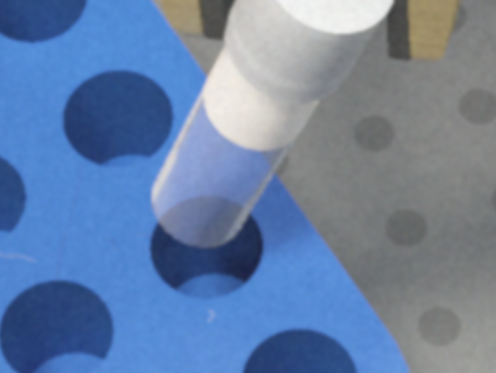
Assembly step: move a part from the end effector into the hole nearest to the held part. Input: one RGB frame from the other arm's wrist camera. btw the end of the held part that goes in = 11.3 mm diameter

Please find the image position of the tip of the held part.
[196, 207]
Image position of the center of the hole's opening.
[206, 246]
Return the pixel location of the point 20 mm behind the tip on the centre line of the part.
[243, 123]
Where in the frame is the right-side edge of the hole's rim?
[263, 240]
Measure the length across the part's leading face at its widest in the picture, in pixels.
87 px
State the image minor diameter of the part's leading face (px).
74 px
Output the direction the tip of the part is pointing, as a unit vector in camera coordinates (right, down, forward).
[-0.29, 0.36, 0.89]
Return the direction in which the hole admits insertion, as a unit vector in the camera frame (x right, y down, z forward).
[0.02, 0.37, 0.93]
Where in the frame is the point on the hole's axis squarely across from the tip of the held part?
[202, 209]
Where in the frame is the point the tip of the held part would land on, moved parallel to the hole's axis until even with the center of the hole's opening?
[200, 244]
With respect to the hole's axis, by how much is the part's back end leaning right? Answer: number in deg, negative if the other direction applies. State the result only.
18
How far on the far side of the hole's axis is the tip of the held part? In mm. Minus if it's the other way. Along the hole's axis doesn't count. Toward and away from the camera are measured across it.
0
